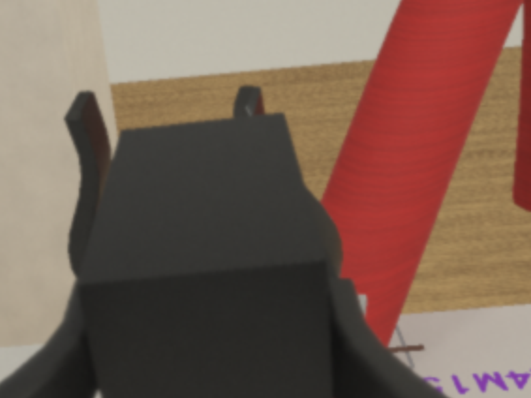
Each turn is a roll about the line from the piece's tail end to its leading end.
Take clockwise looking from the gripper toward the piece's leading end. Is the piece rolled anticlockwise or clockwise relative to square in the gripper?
Anticlockwise
